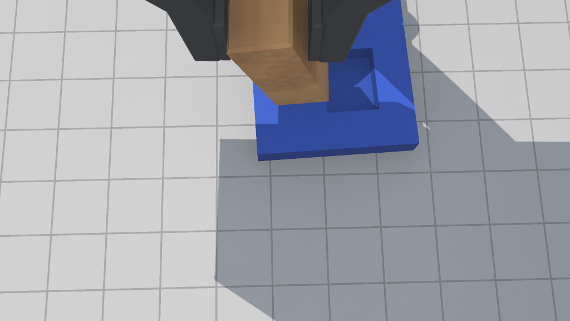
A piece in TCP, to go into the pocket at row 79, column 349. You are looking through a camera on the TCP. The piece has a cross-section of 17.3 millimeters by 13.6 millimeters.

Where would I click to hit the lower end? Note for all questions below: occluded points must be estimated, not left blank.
(302, 71)

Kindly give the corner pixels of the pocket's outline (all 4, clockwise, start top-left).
(321, 51), (372, 47), (379, 109), (326, 112)

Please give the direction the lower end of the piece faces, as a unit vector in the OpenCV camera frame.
[0.26, 0.20, 0.94]

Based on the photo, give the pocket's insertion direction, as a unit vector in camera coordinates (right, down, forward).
[-0.01, 0.24, 0.97]

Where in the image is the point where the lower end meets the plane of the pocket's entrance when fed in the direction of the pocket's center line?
(301, 87)

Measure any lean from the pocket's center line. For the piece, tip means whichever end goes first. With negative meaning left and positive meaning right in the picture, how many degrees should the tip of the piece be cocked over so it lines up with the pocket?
-15.0°

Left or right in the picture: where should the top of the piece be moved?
Right

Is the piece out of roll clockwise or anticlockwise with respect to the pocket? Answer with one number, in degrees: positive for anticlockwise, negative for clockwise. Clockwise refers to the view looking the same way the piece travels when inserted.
-4.6

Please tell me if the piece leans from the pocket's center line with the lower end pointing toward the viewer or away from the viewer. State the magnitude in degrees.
5.2 degrees away

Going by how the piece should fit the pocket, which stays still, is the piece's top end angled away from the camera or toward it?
The top end is angled 5.2 degrees toward the camera.

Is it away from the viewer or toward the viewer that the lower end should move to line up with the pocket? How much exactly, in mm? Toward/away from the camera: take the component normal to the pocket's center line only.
5 mm away

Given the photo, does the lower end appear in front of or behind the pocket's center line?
in front
